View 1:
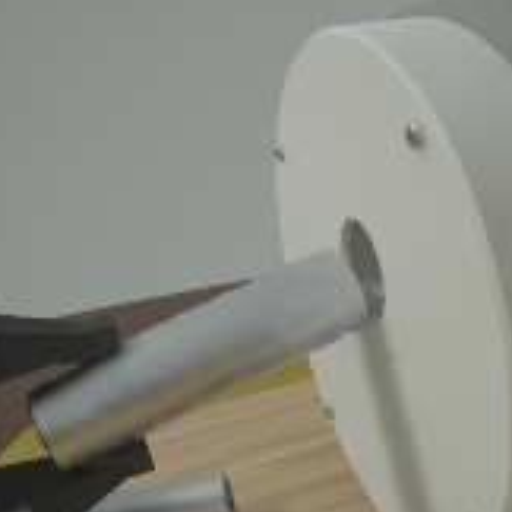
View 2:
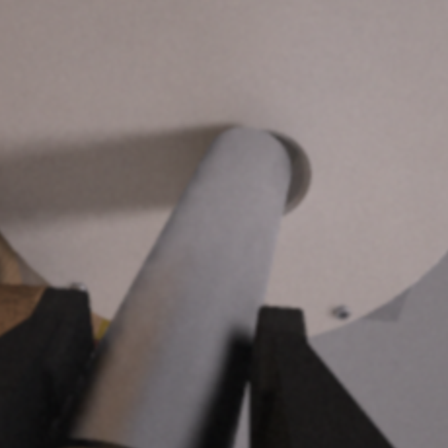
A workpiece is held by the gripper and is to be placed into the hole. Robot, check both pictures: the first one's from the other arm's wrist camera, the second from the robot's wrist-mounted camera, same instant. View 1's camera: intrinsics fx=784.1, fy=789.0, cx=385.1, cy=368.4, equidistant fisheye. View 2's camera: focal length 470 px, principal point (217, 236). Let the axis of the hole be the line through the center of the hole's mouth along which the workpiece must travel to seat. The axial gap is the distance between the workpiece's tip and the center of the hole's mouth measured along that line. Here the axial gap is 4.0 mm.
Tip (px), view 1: (345, 287)
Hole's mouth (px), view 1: (361, 271)
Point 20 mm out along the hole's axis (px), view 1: (294, 288)
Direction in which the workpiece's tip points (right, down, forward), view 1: [0.85, -0.43, 0.30]
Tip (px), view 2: (246, 168)
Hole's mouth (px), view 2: (259, 178)
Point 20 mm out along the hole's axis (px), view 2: (260, 214)
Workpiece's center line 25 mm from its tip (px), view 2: (229, 216)
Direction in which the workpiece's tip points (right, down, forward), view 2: [0.22, -0.57, 0.79]
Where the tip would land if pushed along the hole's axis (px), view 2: (246, 162)
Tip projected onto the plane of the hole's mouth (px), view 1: (358, 284)

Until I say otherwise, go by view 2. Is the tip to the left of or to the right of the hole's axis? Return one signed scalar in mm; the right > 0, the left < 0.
-3.5

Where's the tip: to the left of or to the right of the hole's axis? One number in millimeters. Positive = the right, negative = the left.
-3.5

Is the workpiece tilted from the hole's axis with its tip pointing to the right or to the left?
Right

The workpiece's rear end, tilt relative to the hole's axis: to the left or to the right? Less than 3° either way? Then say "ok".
Left

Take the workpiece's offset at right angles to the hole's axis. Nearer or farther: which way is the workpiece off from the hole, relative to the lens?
Nearer

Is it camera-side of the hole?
Yes.

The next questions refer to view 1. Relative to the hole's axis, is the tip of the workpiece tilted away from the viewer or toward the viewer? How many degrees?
0°
